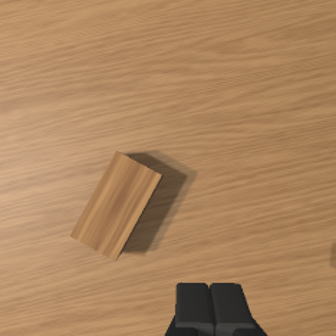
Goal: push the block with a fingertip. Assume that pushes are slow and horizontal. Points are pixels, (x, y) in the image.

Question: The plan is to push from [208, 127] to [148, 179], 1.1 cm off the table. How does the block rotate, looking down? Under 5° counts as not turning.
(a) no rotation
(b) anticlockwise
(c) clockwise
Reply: a
